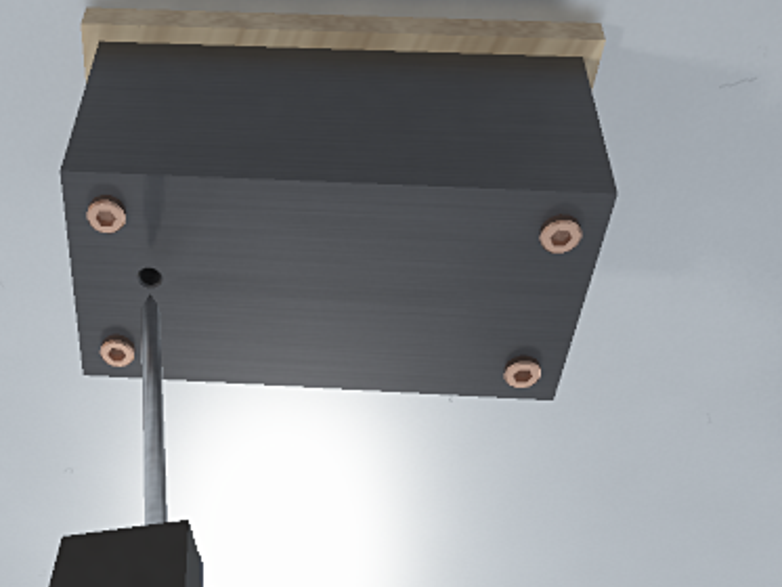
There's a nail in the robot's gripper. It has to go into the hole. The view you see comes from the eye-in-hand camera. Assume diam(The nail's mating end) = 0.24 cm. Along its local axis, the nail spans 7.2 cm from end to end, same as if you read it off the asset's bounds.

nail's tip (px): (150, 295)
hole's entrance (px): (149, 277)
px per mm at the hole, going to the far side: 6.1
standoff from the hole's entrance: 4 mm
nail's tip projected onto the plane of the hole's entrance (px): (153, 278)
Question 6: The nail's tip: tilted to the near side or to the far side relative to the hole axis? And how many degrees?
far side, 8.8°
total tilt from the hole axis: 10.7°
